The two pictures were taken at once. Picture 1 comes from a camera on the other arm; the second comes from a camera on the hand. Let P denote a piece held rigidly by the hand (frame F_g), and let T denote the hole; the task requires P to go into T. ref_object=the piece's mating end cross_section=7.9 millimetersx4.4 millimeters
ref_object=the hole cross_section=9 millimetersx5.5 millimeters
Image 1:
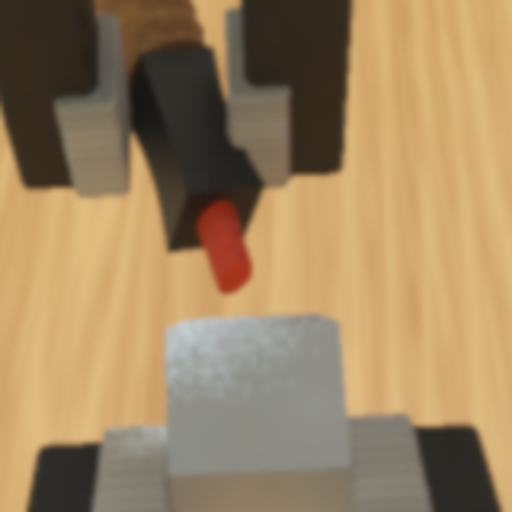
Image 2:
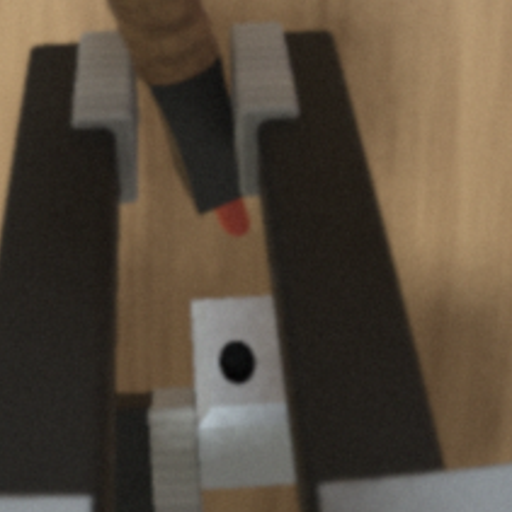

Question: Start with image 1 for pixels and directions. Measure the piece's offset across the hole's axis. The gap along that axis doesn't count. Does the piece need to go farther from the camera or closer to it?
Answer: Closer to the camera, by 13.3 mm.

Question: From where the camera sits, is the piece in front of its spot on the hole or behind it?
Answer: behind

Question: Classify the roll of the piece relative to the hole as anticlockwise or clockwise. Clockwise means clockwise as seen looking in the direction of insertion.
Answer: anticlockwise

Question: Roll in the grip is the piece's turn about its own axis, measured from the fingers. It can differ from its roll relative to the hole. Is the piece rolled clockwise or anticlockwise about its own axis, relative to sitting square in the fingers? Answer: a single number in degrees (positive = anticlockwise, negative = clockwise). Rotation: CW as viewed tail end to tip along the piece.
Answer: +15.1

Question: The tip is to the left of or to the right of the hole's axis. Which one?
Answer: right

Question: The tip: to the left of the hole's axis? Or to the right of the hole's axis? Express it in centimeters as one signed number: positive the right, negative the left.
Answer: +0.09

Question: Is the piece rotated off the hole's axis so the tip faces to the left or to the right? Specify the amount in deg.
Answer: 14.5 degrees right

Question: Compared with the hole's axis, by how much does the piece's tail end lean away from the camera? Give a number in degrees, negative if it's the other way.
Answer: +1.0
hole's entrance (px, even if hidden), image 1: [230, 353]
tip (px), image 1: [235, 278]
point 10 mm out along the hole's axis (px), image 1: [227, 271]
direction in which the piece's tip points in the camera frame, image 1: [0.30, 0.86, -0.41]
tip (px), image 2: [235, 221]
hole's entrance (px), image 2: [237, 362]
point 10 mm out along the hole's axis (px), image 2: [236, 315]
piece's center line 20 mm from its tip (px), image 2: [196, 115]
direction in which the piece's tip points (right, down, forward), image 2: [0.29, 0.84, 0.46]
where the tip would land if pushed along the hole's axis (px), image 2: [236, 298]
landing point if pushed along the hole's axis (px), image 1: [241, 403]
